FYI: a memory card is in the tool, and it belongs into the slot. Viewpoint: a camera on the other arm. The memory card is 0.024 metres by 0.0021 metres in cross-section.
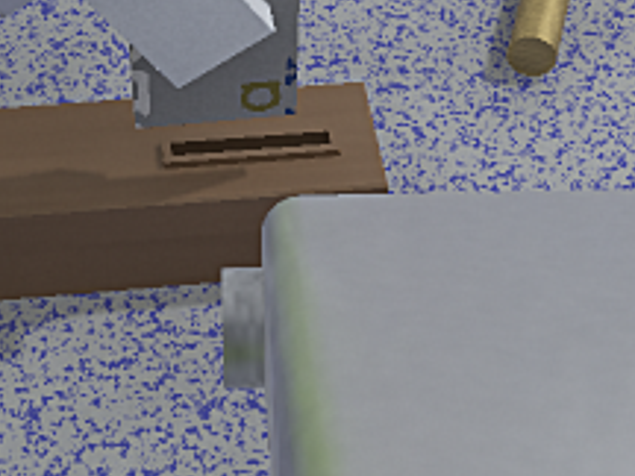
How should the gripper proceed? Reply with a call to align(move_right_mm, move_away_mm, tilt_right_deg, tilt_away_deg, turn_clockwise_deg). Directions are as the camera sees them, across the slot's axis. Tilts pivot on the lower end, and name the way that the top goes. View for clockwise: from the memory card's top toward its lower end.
align(5.3, 3.2, 0, 0, 1)
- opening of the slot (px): x=250, y=143
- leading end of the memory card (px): x=215, y=117
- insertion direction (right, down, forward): [-0.01, 0.62, 0.79]
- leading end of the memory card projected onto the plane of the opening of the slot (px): x=216, y=158
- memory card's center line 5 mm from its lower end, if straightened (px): x=214, y=92
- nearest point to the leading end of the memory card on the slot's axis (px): x=250, y=102
